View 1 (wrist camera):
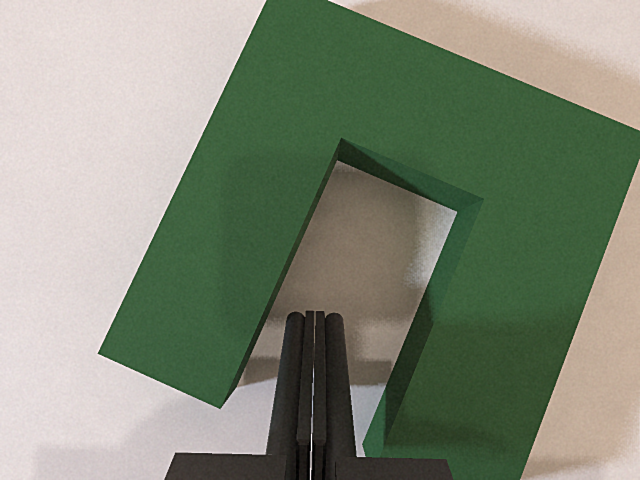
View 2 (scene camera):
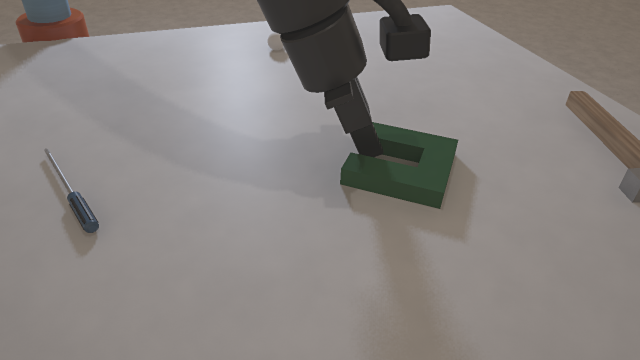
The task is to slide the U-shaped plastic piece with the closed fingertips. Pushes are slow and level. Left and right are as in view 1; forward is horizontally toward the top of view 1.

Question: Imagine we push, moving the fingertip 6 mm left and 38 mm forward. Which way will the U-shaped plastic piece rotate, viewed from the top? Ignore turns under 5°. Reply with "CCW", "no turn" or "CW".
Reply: CW
